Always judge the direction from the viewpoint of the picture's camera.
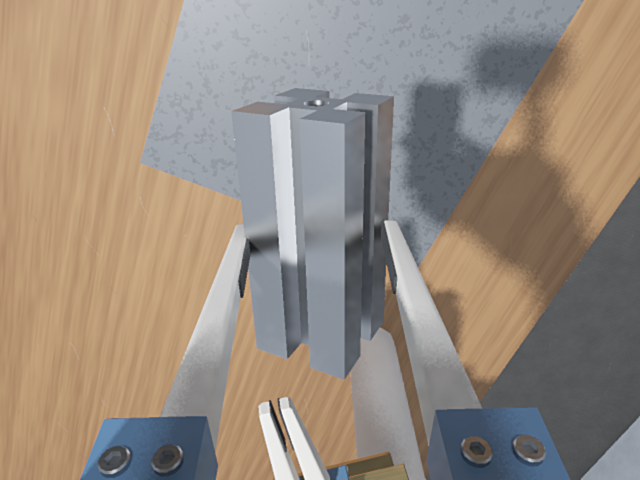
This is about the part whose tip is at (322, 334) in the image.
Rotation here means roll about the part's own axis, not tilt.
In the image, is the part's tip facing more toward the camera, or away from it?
Away
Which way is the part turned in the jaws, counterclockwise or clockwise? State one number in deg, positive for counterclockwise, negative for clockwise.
-29
